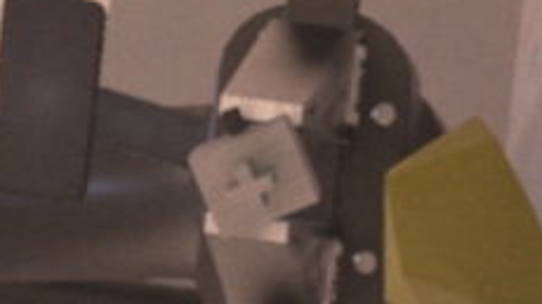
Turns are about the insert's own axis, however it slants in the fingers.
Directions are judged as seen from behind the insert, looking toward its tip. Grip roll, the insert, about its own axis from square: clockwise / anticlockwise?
clockwise
